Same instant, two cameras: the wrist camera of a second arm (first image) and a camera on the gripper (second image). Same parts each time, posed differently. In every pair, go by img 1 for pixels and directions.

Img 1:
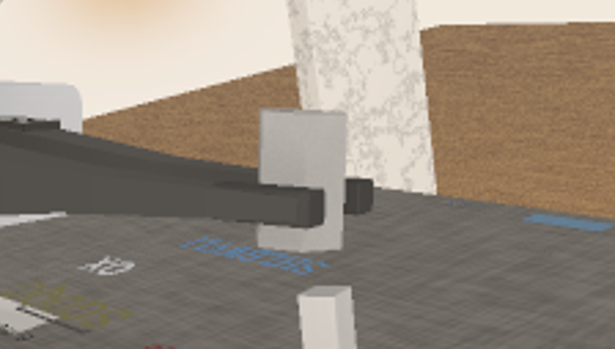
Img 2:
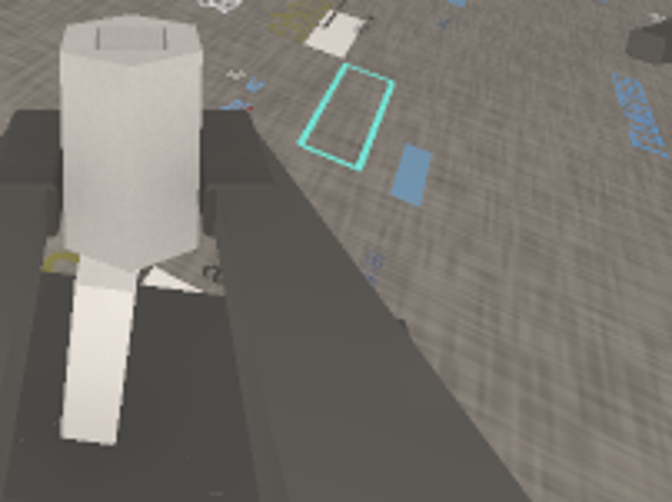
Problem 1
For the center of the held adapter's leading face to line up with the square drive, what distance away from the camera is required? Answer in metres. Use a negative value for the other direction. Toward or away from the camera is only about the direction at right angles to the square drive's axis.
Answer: 0.000

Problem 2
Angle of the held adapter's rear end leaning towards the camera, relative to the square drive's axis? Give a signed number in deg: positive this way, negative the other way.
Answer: -3

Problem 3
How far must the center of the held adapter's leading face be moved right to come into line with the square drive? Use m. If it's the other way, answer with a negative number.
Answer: 0.005

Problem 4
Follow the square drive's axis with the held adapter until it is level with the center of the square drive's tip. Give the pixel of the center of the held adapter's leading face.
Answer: (302, 293)

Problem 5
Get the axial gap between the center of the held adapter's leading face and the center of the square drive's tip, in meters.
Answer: 0.011

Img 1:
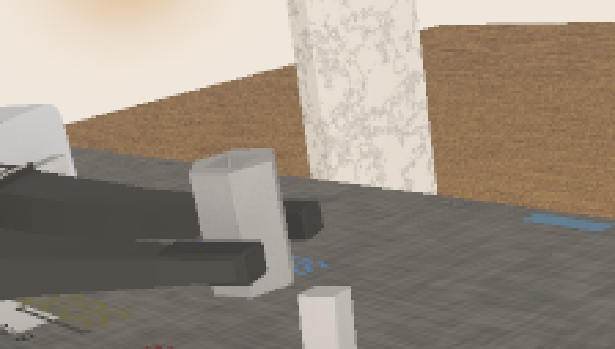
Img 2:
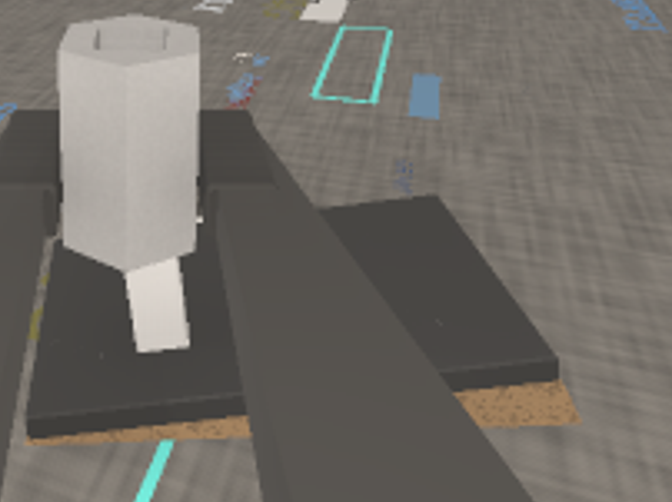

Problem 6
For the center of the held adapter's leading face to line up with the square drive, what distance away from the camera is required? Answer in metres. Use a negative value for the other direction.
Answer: -0.011

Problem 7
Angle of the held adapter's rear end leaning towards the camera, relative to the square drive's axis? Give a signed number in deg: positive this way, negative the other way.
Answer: 7

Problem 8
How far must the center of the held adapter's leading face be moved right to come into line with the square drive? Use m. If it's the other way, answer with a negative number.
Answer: 0.016

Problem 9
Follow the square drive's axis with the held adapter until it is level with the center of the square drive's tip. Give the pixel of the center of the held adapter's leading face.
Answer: (255, 287)

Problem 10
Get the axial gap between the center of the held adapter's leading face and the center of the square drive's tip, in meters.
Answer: 0.001

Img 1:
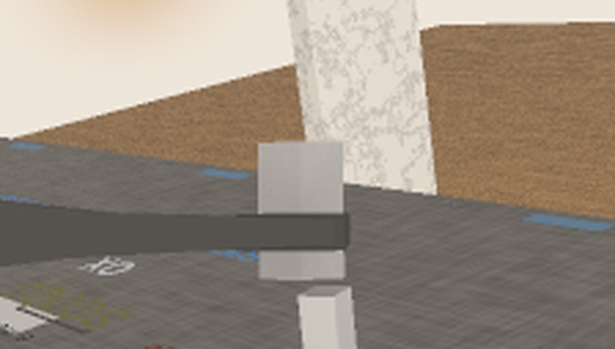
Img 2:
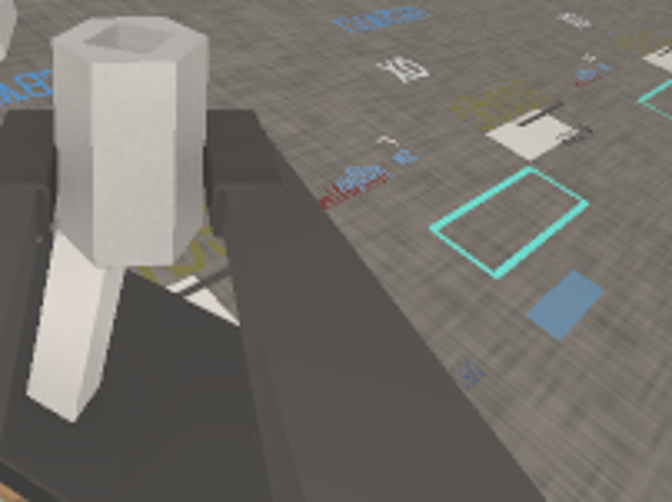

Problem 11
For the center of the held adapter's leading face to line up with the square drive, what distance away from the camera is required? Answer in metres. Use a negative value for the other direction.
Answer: 0.004

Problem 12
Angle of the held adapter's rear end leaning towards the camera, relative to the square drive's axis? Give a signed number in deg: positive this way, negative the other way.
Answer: -10

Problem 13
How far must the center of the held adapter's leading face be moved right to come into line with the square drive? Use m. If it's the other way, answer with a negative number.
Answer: 0.005

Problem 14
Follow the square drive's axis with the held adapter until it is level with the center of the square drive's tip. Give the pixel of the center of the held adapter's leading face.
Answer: (304, 297)

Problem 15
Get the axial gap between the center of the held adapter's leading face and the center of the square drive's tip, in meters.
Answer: 0.005

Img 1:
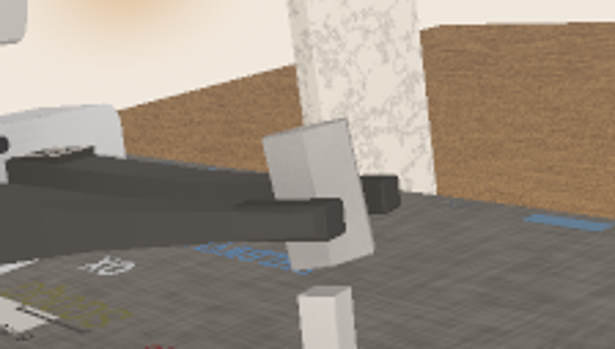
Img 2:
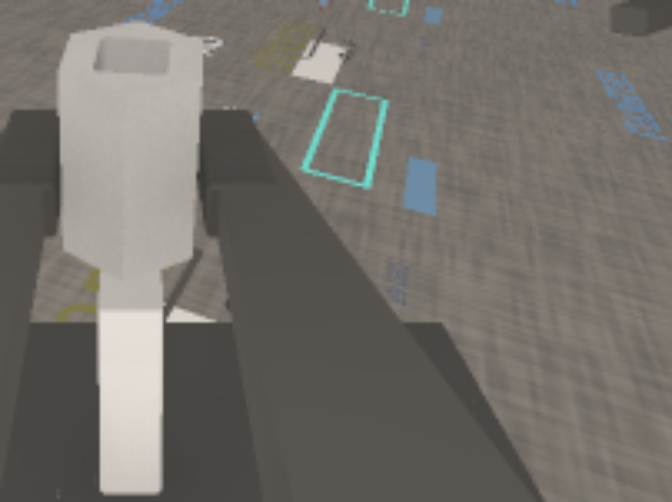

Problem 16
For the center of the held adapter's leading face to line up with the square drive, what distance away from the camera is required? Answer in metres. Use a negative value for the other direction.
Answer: 0.001

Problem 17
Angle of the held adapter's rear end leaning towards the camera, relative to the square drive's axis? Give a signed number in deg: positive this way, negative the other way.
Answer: -3

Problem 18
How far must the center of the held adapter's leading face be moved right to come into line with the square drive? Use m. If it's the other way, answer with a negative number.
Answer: -0.003

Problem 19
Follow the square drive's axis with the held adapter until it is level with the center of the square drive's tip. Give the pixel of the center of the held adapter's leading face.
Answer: (337, 291)

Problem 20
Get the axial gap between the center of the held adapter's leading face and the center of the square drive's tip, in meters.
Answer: 0.008

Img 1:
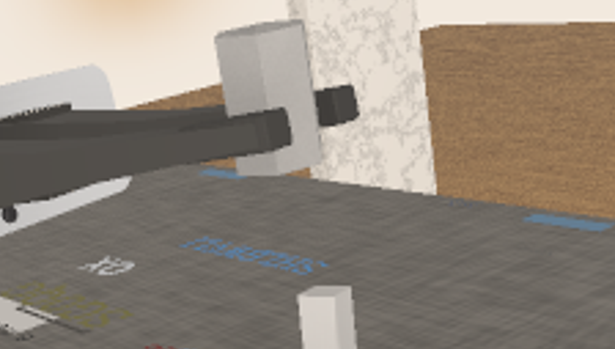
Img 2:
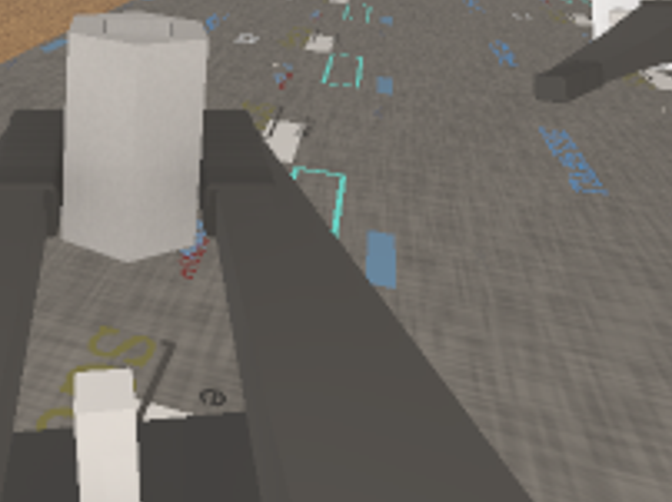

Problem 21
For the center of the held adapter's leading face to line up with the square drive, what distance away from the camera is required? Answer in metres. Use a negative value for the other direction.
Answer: 0.002

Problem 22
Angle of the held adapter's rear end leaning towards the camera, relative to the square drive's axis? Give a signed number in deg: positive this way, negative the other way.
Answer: 5

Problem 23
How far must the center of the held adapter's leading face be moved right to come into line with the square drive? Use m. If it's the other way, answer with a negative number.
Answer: 0.007

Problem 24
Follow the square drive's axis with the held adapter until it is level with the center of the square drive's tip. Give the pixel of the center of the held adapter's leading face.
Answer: (295, 296)

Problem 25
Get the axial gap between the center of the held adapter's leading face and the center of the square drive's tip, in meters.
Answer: 0.030
